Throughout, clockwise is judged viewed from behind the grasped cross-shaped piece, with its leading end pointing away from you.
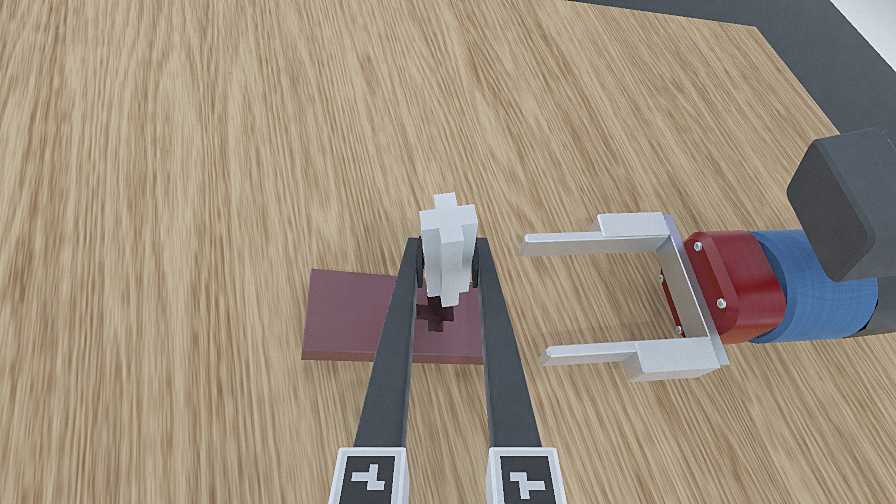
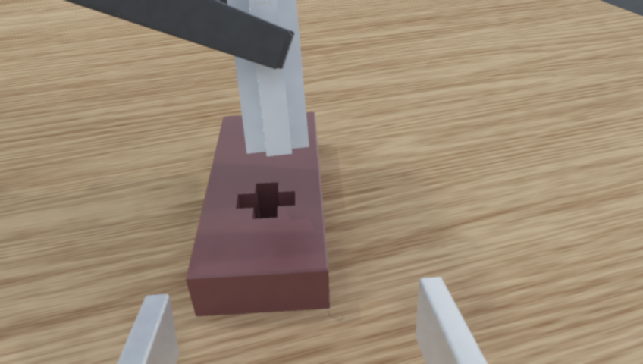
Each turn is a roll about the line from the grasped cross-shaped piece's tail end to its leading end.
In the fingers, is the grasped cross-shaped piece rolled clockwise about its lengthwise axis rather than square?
No

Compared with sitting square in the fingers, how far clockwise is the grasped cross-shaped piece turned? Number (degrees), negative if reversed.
-9
